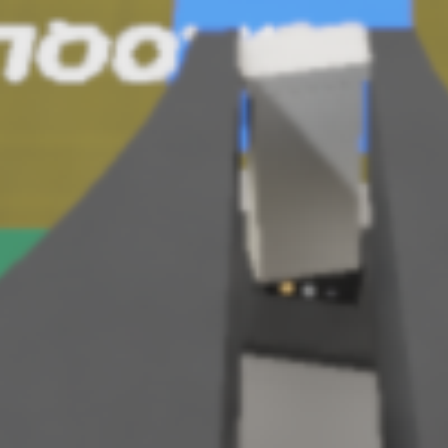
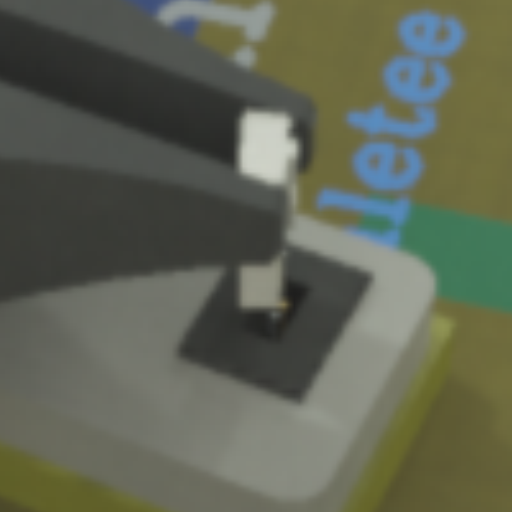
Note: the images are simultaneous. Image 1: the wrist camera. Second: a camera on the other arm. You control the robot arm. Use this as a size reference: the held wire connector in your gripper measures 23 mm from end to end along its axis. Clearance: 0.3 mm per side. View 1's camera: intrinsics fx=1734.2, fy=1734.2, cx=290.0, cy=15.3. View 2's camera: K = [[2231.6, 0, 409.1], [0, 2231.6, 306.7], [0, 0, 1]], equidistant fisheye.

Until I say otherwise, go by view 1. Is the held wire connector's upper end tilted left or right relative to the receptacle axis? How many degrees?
0°
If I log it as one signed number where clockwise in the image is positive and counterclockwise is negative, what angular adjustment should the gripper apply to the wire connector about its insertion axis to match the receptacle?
22°
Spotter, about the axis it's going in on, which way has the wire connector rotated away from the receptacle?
Counterclockwise
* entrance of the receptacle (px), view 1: (309, 278)
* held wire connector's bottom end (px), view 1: (303, 259)
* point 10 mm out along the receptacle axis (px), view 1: (309, 196)
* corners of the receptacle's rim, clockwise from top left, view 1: (262, 252), (366, 265), (357, 306), (251, 292)
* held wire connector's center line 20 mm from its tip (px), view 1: (302, 82)
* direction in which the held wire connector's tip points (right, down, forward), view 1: [0.01, 0.81, 0.59]
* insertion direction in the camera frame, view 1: [0.01, 0.81, 0.59]
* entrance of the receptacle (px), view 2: (275, 307)
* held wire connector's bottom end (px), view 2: (262, 279)
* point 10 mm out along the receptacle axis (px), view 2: (276, 254)
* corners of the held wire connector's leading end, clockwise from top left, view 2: (246, 250), (283, 251), (278, 309), (241, 307)
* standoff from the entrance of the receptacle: 4.2 mm
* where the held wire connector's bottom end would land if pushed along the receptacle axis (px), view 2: (262, 301)
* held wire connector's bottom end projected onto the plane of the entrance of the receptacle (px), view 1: (303, 293)
